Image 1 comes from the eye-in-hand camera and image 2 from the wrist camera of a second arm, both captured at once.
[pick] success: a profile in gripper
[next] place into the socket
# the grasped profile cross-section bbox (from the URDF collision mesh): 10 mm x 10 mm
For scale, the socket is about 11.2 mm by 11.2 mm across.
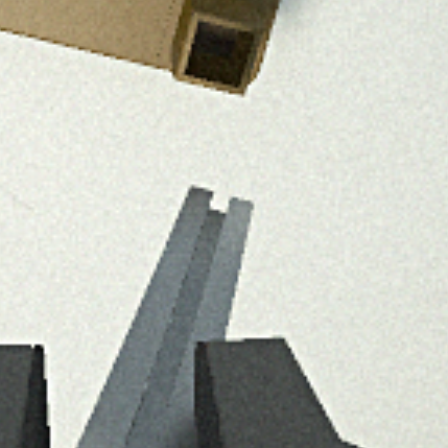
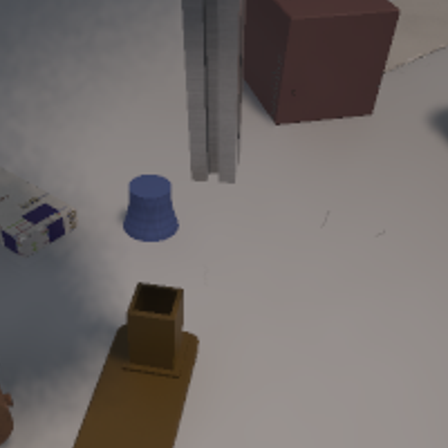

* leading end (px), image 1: (214, 223)
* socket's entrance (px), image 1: (219, 54)
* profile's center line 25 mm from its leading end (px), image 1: (192, 292)
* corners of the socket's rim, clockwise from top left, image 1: (198, 19), (255, 33), (239, 88), (183, 75)
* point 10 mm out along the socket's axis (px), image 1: (223, 70)
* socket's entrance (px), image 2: (155, 300)
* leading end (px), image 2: (216, 166)
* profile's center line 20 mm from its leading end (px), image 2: (215, 81)
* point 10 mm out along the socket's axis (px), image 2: (155, 271)
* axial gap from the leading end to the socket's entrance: 42.1 mm
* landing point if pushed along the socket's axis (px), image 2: (206, 307)
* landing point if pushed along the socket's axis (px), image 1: (198, 126)

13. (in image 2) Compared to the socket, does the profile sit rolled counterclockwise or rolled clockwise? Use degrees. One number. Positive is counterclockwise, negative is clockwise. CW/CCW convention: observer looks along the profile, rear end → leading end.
1

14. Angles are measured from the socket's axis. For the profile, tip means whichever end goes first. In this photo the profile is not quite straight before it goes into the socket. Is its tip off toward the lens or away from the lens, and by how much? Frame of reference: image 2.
Away from the lens, 11°

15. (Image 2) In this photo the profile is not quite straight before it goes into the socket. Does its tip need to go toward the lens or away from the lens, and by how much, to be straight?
Toward the lens, 11°

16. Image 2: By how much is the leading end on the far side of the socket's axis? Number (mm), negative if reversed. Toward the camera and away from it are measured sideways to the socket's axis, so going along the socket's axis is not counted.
-2.7

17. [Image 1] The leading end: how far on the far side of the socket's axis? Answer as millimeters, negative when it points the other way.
13.4

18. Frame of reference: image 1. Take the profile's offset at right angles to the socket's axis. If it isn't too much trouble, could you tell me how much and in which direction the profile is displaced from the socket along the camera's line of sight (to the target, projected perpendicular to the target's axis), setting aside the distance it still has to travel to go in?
13.4 mm away from the camera

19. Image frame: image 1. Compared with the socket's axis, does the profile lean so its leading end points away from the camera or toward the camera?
away

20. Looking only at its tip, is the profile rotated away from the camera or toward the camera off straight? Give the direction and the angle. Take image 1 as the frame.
Away from the camera, 8°
